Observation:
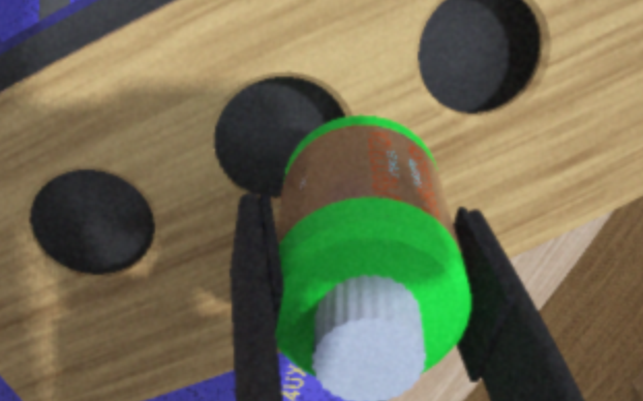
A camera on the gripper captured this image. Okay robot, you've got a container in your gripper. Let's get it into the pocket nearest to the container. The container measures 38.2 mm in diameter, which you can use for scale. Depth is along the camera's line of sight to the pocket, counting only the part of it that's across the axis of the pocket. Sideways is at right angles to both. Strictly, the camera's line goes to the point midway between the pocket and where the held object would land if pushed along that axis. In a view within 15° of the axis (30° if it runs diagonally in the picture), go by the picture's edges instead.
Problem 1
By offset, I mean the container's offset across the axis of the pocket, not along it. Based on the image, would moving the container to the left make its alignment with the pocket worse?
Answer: No

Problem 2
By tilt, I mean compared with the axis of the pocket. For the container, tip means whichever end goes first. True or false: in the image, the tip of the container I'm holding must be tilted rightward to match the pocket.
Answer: False

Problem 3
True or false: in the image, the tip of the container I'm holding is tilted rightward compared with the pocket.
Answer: True

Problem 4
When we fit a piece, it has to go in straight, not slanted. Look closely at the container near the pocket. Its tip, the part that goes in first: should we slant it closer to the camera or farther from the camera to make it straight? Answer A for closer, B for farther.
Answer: A

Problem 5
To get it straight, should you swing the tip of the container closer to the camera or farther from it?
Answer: closer

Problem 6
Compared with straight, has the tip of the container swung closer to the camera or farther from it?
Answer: farther
